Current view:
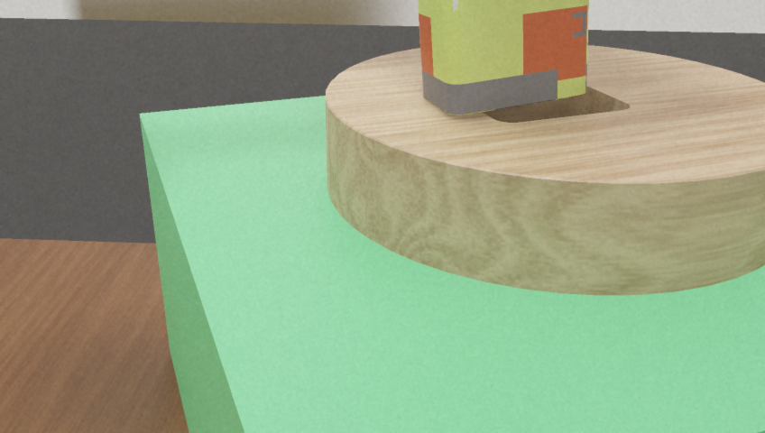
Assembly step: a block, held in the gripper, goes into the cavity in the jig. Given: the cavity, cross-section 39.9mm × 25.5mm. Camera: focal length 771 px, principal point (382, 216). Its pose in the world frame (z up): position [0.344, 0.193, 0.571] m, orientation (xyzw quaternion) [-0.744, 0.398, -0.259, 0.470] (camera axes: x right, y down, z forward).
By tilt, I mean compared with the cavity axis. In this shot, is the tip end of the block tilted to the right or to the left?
It's tilted to the right.
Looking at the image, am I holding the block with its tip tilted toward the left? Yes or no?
No
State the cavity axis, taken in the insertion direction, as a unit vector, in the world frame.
[0.00, 0.00, -1.00]
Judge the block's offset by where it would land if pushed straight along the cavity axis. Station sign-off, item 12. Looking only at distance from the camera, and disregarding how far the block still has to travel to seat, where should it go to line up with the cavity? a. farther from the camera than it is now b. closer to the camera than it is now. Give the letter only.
a
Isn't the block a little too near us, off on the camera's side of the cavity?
Yes
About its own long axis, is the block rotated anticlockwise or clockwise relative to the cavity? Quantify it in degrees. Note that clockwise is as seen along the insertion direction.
Clockwise, 4°
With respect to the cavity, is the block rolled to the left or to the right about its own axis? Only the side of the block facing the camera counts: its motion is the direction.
Left
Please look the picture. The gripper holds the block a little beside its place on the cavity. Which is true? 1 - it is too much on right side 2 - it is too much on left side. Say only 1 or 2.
2
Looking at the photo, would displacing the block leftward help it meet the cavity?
No
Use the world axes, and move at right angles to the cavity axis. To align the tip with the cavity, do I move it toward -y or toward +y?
-y
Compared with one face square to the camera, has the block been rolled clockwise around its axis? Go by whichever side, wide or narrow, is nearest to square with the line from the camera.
No
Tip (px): (503, 94)
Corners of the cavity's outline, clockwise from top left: (455, 96), (581, 83), (638, 108), (502, 124)
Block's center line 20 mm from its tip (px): (502, 17)
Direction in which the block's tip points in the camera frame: [0.08, 0.91, 0.40]
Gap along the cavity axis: 2.1 mm
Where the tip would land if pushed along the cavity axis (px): (502, 102)
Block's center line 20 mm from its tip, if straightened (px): (509, 17)
